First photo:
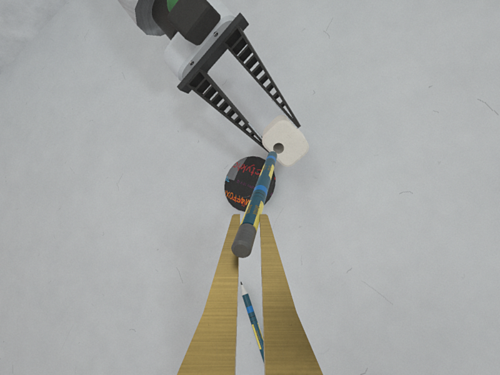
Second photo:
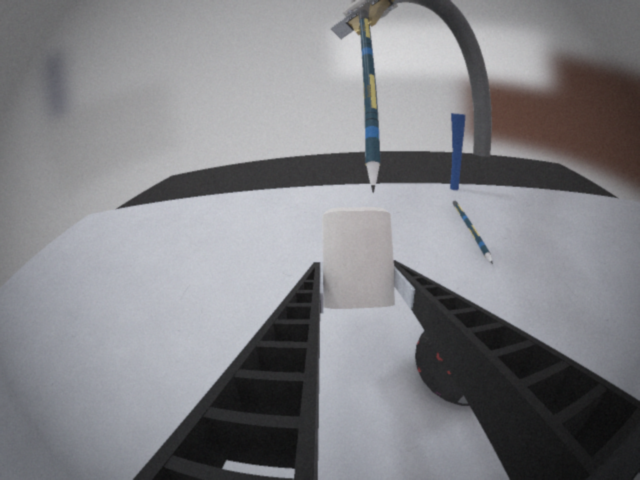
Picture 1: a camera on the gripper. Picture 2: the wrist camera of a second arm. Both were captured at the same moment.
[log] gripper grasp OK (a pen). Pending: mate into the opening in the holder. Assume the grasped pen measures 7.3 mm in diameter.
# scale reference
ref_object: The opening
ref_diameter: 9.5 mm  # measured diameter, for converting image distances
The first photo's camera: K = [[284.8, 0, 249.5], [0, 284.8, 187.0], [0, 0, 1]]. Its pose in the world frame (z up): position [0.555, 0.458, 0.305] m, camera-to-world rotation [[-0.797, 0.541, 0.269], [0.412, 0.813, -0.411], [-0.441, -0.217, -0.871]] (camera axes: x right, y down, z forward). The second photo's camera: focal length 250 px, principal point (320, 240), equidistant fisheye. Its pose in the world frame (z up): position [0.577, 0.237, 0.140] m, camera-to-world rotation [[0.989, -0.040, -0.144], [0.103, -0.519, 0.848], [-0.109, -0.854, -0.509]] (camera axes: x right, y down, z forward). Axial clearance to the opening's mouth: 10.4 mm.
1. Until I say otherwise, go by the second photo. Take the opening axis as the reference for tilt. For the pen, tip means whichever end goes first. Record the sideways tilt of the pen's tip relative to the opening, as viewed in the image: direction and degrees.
Left, 4°
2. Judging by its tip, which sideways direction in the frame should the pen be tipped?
Right
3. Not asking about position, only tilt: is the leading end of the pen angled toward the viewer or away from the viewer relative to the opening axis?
away
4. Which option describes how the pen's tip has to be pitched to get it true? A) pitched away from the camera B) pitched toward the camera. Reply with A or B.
B
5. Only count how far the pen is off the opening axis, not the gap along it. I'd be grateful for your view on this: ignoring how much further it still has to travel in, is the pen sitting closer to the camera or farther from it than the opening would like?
closer
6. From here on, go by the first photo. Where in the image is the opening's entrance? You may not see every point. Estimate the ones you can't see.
(278, 148)
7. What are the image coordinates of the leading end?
(274, 151)
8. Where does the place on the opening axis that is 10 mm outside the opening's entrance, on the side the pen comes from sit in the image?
(278, 151)
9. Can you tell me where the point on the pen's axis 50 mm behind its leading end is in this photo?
(267, 169)
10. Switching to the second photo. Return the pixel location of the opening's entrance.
(367, 216)
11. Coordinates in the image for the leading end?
(373, 193)
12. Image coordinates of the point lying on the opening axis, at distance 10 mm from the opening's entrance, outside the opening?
(366, 195)
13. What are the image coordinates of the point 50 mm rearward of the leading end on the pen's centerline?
(370, 105)
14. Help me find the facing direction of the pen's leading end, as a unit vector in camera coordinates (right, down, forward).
[-0.05, 0.99, -0.10]
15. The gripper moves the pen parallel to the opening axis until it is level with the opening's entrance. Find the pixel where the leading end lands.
(374, 214)
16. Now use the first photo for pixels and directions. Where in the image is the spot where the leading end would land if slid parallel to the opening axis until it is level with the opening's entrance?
(273, 148)
